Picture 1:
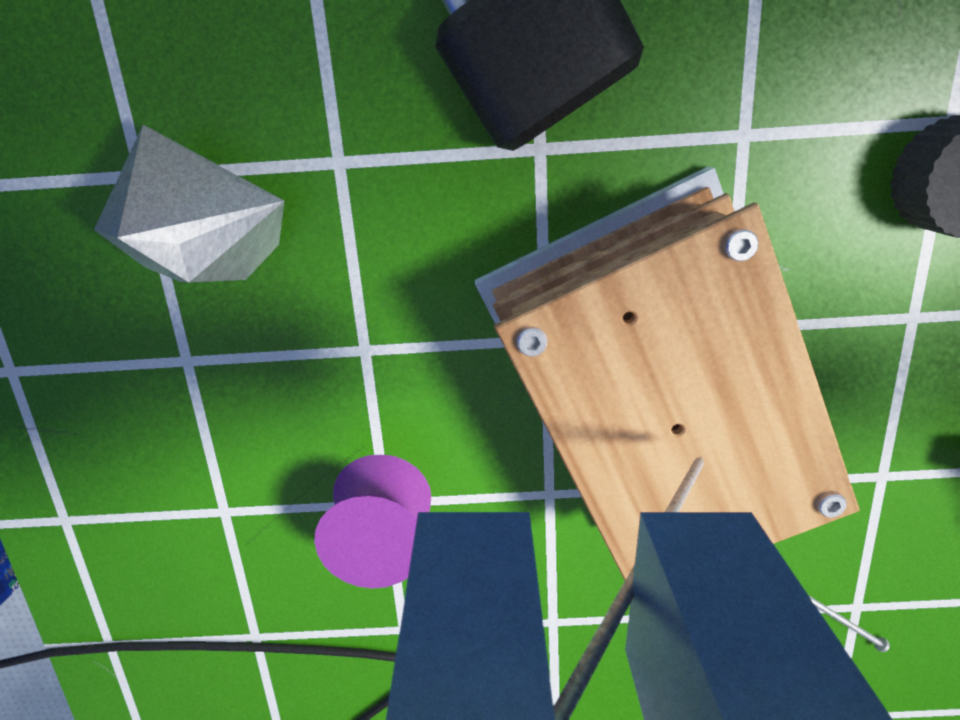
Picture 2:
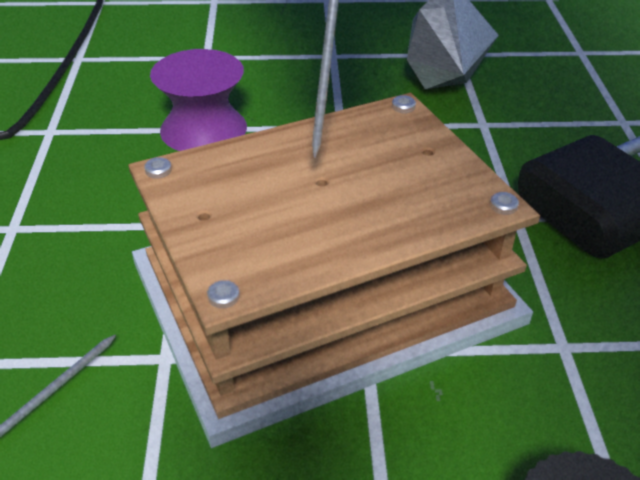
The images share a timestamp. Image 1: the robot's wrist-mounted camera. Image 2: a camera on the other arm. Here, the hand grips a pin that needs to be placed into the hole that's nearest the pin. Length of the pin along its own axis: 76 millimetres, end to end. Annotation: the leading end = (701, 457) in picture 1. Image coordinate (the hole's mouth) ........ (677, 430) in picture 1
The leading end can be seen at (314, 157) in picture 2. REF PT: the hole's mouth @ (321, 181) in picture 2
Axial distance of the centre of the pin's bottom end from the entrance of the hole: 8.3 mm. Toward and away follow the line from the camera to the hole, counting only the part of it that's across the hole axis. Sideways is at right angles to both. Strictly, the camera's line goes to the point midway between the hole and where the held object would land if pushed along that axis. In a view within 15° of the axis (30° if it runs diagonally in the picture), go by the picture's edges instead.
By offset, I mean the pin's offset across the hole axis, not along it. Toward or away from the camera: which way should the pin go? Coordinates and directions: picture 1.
Toward the camera

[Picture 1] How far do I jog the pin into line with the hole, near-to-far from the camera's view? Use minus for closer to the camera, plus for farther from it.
-2.7 mm

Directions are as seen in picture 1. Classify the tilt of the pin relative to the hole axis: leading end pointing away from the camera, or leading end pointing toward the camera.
away

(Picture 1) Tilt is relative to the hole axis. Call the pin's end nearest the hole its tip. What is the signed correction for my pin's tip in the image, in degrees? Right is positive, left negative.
-20°

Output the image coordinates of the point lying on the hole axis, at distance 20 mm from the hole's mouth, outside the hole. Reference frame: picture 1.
(710, 482)

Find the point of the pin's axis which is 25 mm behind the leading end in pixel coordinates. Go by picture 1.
(672, 510)

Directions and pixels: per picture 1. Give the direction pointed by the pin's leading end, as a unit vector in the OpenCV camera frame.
[0.49, -0.22, 0.85]

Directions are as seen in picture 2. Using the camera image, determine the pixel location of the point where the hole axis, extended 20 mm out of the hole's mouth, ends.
(323, 103)

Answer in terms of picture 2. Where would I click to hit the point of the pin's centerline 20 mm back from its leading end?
(326, 60)

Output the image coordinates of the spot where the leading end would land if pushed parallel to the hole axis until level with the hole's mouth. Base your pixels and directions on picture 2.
(314, 188)

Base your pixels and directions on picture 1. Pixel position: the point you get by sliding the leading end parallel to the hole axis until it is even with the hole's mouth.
(688, 437)

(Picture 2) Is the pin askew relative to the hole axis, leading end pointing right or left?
left

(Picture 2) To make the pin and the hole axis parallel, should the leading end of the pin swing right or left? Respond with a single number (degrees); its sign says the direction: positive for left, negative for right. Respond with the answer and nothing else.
-6
